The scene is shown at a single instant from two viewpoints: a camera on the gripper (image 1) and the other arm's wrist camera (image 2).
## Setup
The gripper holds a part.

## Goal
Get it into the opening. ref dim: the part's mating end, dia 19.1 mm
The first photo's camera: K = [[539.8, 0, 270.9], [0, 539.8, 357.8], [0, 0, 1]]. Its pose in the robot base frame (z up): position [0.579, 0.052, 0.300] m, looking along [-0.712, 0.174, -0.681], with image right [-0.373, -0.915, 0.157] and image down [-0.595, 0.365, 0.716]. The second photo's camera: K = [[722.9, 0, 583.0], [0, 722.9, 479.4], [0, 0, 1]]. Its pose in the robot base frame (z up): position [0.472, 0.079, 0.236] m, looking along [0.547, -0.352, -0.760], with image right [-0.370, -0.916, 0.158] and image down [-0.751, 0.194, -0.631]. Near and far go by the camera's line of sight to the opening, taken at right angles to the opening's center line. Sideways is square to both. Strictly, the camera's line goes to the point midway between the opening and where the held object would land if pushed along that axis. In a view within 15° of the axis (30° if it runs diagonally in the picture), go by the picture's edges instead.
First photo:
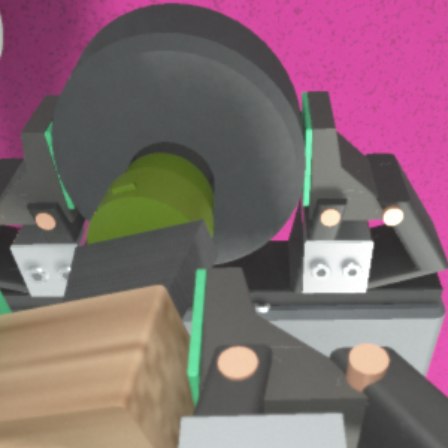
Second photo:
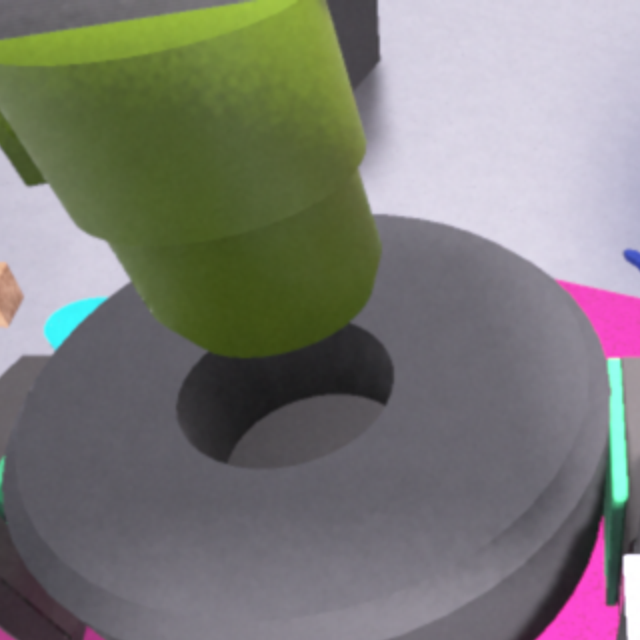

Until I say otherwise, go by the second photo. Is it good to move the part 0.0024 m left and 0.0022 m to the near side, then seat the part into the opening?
No. Swing the part's back end 2° right and 6° to the near side, pivoting on its tip. Then make that move, and push it straight in.
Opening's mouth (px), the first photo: (171, 183)
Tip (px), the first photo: (170, 190)
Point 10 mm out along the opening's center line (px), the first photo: (166, 209)
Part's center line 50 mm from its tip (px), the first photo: (102, 360)
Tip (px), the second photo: (280, 297)
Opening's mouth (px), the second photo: (287, 385)
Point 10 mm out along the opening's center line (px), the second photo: (249, 299)
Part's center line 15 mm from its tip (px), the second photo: (200, 118)
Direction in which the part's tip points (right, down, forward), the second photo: [0.06, 0.65, 0.75]
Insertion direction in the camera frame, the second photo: [-0.02, 0.60, 0.80]
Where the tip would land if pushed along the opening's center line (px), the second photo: (306, 363)
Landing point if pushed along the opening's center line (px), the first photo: (174, 170)
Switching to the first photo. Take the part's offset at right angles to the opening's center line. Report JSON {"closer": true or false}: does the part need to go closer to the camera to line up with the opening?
{"closer": false}
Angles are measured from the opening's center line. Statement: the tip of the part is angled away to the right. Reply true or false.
true
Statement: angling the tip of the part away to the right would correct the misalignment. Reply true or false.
false
